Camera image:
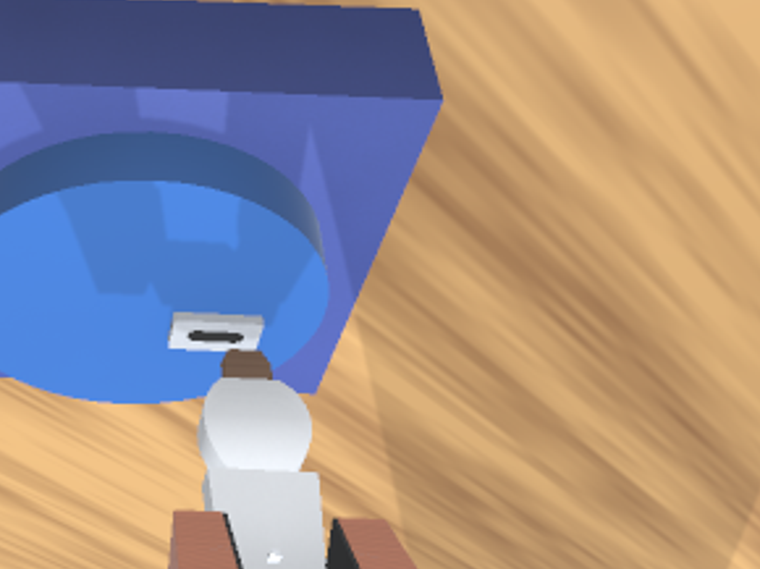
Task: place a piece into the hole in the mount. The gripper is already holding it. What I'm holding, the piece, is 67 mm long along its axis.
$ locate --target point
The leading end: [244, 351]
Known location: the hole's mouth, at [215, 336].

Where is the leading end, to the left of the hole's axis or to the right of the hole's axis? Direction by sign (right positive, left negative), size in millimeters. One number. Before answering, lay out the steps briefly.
Leading end at [244, 351], hole at [215, 336]
Gap along the axis ≈ 3.0 mm
Pushed straight in, it lands at [243, 338]
Its miss has a component of 27.5 px right
Scale that way ≈ 5.39 px/mm
Offset = 27.5 / 5.39 = 5.1 mm
=> +5.1
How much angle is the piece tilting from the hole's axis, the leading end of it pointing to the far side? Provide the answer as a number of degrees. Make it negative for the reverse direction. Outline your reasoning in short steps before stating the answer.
If it were straight, the piece would be seen about 57° from end-on
It's seen about 54° from end-on
Its back end leans 57 - 54 = 3° to the near side, so its leading end points to the far side
=> +3
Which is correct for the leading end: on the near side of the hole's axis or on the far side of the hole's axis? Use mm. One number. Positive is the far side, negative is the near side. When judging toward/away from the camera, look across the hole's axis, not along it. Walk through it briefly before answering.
Leading end at [244, 351], hole at [215, 336]
Gap along the axis ≈ 3.0 mm
Pushed straight in, it lands at [243, 338]
Its miss has a component of 3.7 px to the far side
Scale that way ≈ 2.96 px/mm
Offset = 3.7 / 2.96 = 1.2 mm
=> +1.2
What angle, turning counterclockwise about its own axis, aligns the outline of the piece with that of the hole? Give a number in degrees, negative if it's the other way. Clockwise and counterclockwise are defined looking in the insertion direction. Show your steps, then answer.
Across its leading end, its midline runs from [227, 351] to [261, 352]
Matched to the hole, that would run from [227, 351] to [261, 352]
So it's rolled about 0°
=> 0
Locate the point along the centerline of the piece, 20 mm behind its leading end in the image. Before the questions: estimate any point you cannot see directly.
[254, 443]
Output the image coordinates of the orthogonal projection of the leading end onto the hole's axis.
[216, 349]
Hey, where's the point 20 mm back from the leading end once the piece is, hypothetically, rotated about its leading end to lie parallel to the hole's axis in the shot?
[253, 446]
